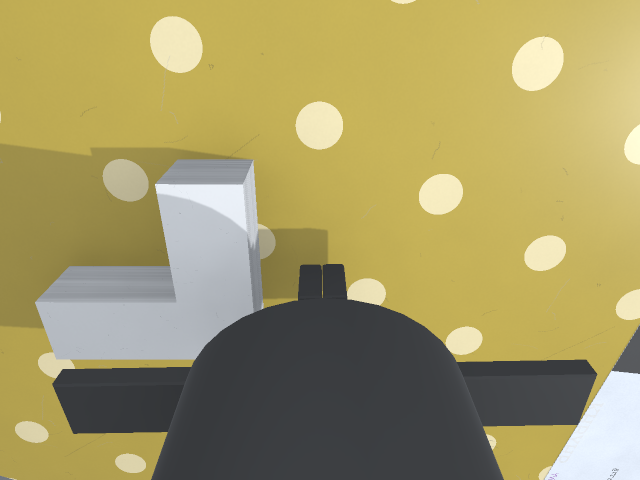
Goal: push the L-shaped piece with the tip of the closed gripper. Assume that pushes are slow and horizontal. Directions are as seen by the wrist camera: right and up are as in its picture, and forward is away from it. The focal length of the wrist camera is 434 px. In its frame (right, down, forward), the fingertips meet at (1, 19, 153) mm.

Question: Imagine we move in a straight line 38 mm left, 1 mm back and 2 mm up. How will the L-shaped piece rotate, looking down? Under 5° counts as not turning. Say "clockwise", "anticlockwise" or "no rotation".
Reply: no rotation
